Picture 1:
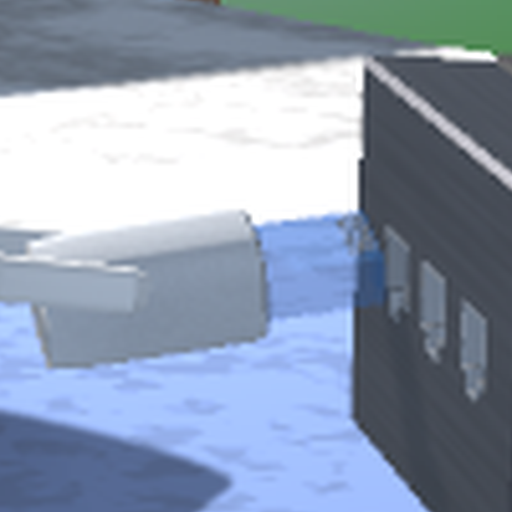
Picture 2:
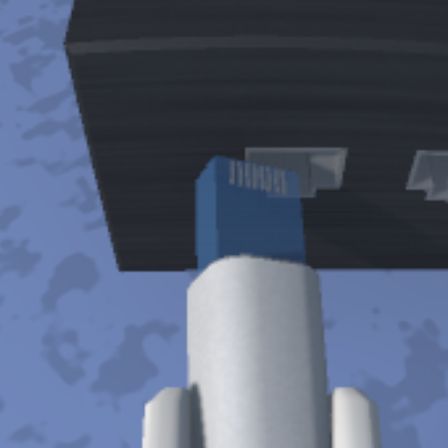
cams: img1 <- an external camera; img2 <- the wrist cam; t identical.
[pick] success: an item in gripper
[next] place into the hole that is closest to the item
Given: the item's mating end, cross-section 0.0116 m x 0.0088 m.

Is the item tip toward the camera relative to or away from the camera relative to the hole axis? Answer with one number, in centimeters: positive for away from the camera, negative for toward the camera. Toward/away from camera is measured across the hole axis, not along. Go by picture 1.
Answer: +0.6
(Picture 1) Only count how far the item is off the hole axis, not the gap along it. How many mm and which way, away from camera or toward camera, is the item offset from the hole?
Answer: 6 mm away from the camera.
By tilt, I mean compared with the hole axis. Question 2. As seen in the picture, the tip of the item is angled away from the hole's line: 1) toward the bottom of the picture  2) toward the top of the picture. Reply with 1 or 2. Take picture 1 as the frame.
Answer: 2
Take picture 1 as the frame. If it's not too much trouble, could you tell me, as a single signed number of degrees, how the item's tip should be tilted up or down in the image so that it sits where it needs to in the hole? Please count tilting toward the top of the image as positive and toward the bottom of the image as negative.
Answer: -9°
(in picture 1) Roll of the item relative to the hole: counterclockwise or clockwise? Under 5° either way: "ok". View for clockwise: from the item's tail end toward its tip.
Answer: clockwise
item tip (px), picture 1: [374, 254]
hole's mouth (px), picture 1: [396, 267]
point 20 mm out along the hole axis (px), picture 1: [235, 266]
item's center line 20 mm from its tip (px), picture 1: [216, 278]
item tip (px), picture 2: [246, 175]
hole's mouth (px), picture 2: [294, 168]
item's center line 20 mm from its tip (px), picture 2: [253, 319]
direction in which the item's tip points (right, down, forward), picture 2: [-0.04, -0.96, 0.28]
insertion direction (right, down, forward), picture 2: [-0.01, -0.90, 0.43]
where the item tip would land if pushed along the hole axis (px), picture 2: [246, 166]
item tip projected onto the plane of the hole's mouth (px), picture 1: [387, 254]
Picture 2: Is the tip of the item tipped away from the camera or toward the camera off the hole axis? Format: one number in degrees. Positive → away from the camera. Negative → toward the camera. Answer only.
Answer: -9
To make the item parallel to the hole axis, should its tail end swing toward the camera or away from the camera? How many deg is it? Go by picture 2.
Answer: 9° toward
